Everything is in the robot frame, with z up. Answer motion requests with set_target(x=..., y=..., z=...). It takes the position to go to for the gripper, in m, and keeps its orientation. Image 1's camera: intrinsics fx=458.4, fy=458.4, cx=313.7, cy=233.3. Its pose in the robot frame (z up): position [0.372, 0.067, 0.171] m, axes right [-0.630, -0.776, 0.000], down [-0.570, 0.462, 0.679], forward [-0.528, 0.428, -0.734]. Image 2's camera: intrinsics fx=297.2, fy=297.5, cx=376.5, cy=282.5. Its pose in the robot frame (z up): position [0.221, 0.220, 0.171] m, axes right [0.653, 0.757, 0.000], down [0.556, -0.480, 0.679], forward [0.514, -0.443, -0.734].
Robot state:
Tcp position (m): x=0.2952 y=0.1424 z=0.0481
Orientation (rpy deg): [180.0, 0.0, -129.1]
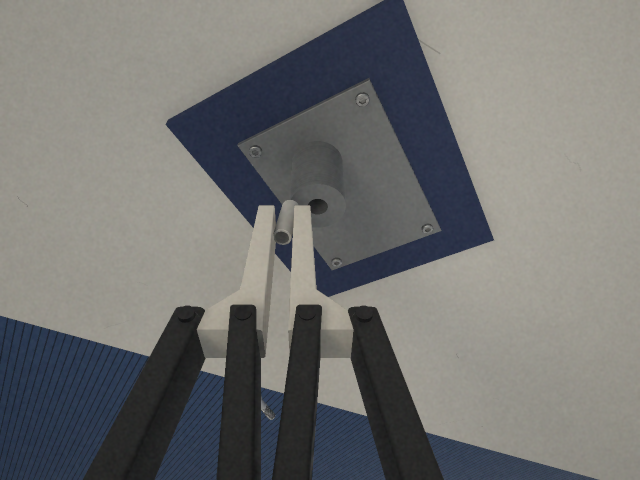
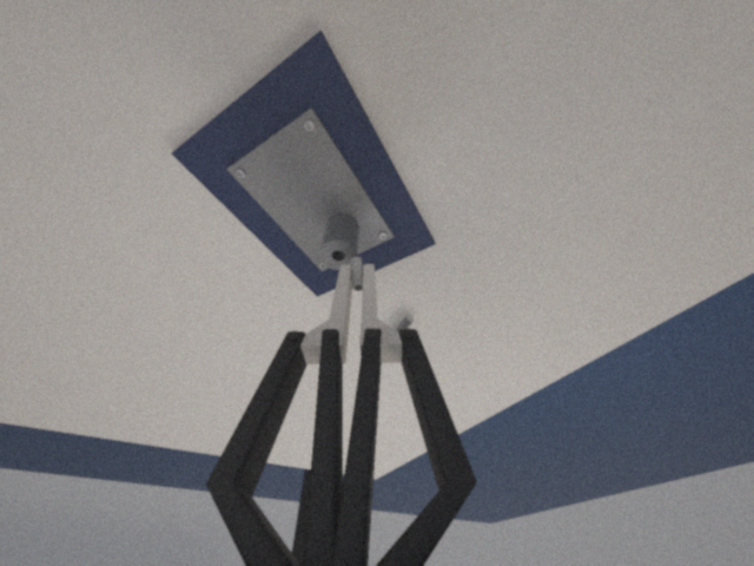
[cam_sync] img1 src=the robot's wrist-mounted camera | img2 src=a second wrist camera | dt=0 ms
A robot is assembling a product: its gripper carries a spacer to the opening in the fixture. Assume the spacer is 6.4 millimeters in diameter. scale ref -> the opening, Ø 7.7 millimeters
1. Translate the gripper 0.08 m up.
set_target(x=0.2952, y=0.1424, z=0.1281)

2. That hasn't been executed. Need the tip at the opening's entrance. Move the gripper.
set_target(x=0.2874, y=0.1357, z=0.0456)
